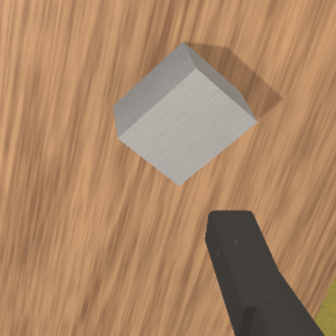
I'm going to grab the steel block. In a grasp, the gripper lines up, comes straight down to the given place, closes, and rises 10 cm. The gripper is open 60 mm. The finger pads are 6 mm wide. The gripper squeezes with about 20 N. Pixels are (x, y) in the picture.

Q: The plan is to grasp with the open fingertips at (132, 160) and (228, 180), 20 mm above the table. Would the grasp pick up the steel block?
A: No.
